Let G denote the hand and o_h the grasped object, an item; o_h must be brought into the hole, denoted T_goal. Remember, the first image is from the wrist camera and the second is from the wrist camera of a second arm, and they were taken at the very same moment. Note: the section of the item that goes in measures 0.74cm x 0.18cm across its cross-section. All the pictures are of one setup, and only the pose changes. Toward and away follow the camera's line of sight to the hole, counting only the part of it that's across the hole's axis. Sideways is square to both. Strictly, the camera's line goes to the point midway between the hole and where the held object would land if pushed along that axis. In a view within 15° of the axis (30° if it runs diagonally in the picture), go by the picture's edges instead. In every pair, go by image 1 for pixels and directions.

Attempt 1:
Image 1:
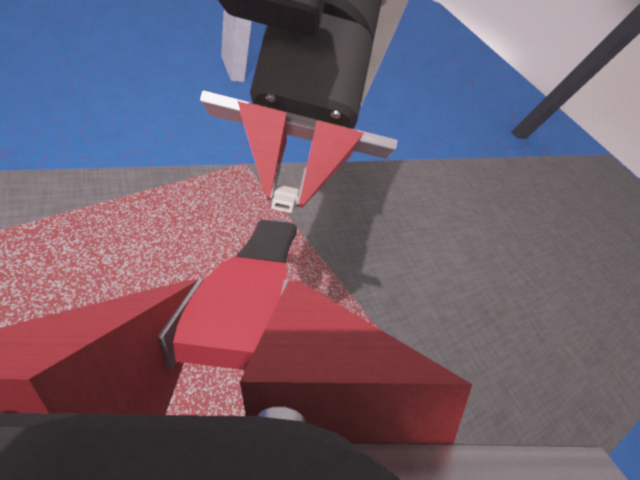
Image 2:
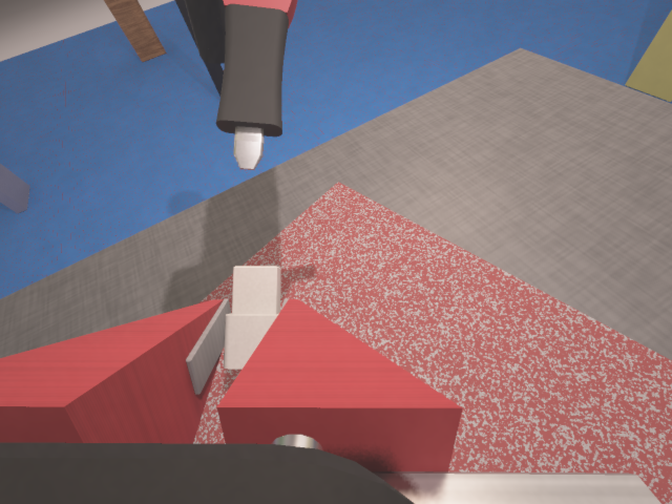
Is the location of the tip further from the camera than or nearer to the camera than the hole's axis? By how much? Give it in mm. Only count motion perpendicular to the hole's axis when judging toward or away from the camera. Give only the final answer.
Nearer, 3 mm
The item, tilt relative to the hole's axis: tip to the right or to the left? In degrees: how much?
Right, 2°
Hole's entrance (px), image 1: [282, 206]
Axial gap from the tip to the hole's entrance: 25 mm

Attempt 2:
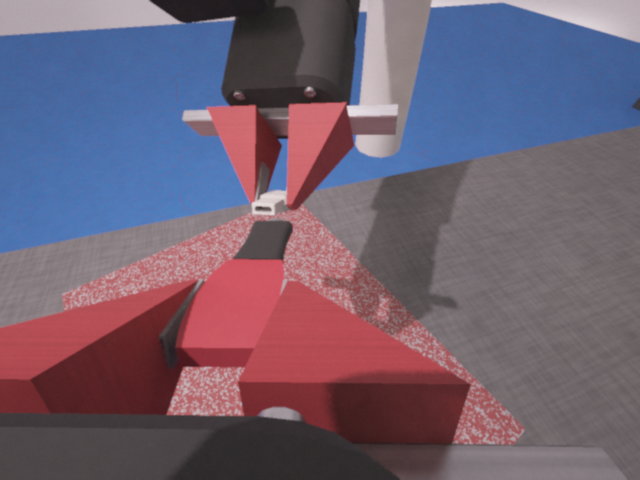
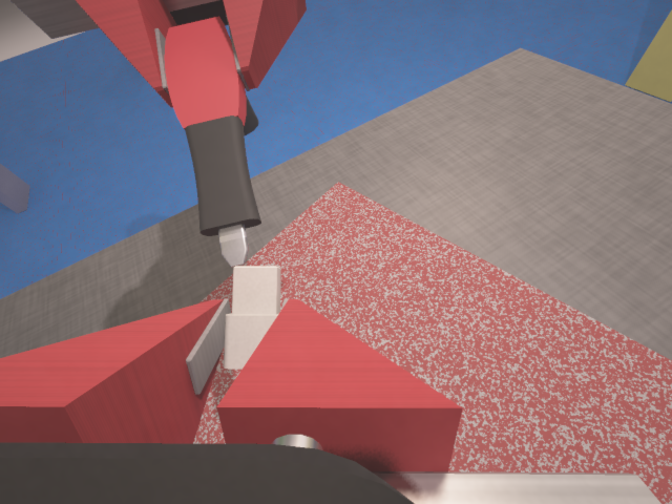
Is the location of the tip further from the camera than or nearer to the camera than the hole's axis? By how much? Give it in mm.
Nearer, 3 mm
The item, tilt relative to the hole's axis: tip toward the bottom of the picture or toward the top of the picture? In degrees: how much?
Up, 11°
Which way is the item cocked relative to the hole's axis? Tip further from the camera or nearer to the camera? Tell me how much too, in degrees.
Further, 8°
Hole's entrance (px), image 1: [263, 209]
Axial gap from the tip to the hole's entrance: 1 mm

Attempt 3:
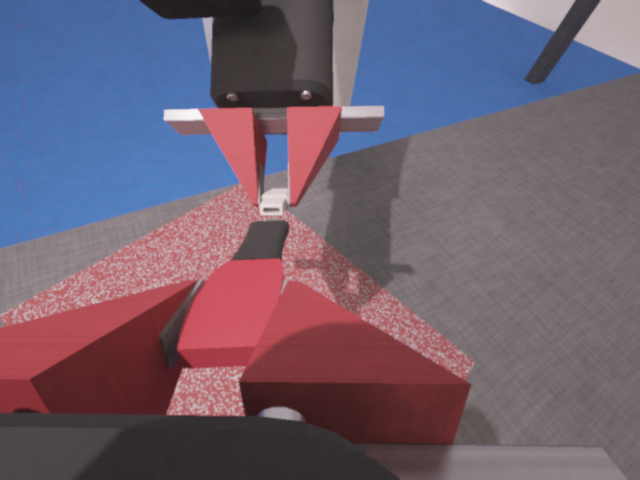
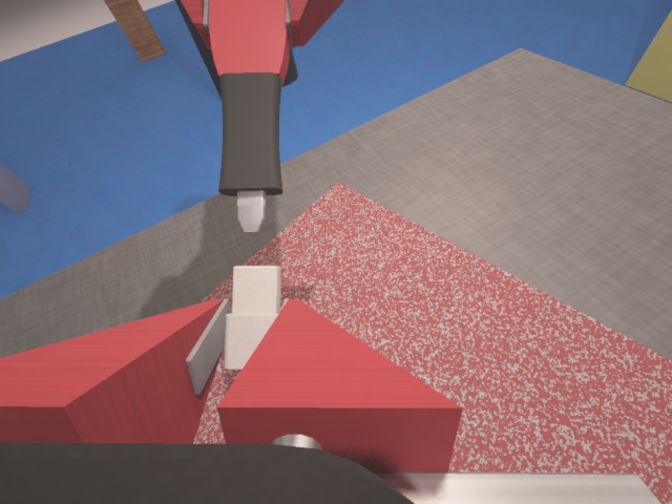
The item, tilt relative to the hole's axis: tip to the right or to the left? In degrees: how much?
Left, 1°
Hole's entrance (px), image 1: [271, 210]
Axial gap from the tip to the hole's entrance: 9 mm

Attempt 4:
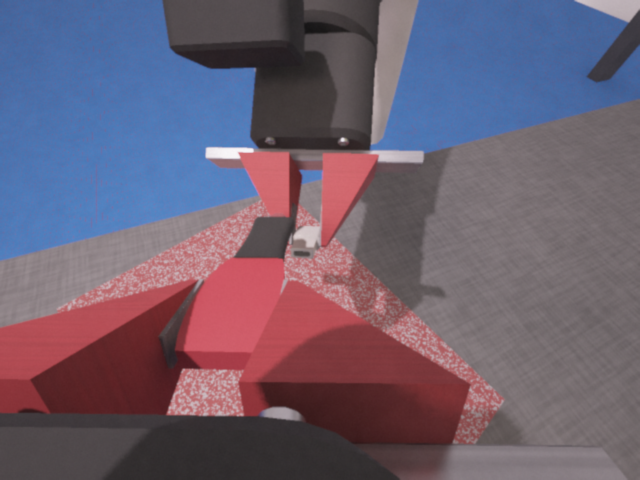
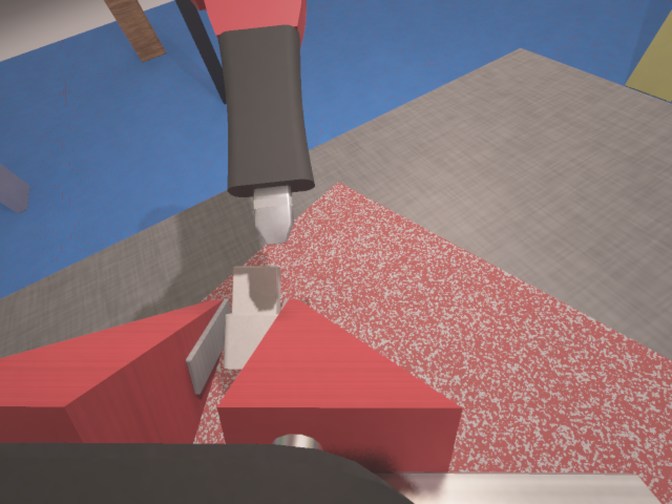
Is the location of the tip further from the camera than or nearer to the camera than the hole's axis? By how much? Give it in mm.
Nearer, 14 mm
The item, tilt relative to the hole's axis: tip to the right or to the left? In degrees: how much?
Left, 6°
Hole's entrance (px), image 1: [301, 253]
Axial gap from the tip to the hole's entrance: 3 mm

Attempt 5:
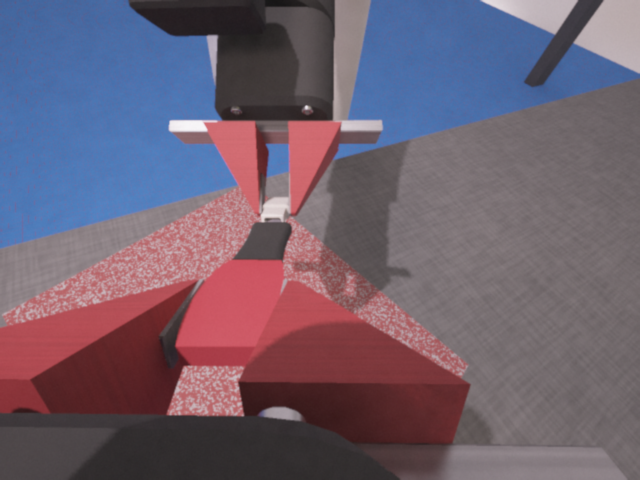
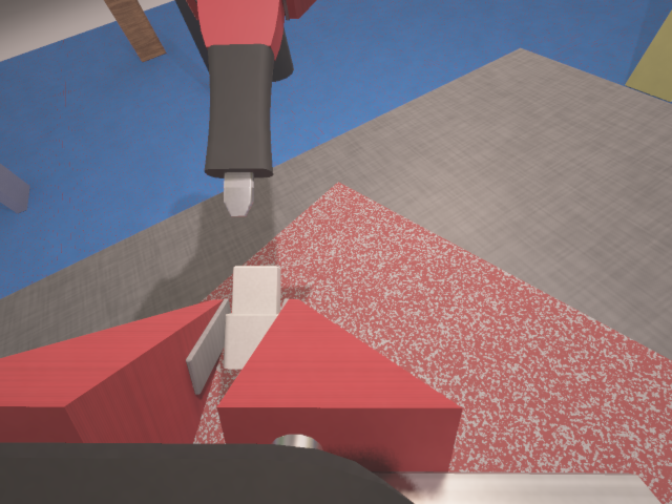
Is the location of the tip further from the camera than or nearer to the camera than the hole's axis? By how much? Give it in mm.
Nearer, 6 mm
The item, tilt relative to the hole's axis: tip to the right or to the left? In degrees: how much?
0°
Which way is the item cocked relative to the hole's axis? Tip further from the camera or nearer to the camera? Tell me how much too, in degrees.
Further, 1°
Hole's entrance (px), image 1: [272, 220]
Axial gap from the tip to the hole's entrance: 12 mm

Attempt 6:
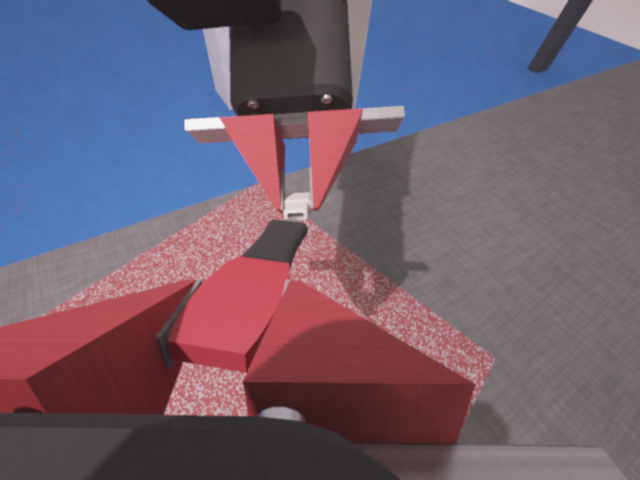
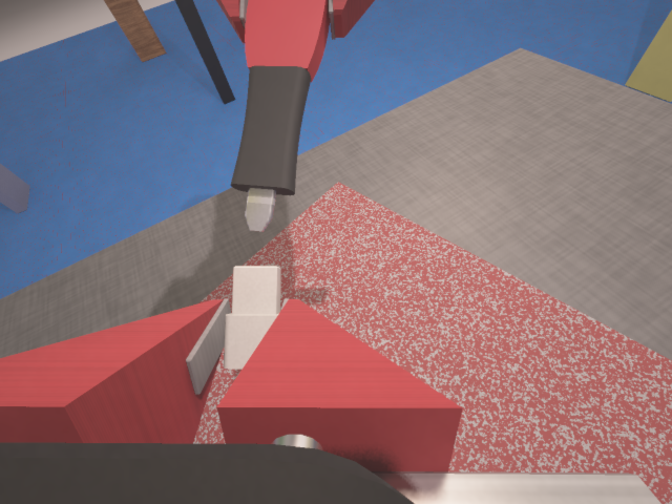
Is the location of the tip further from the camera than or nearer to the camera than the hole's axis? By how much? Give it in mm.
Nearer, 2 mm
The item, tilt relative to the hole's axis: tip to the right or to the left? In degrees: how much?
Right, 7°
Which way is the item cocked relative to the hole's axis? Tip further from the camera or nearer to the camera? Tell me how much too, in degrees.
Nearer, 2°
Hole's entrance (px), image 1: [295, 215]
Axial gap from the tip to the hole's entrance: 9 mm
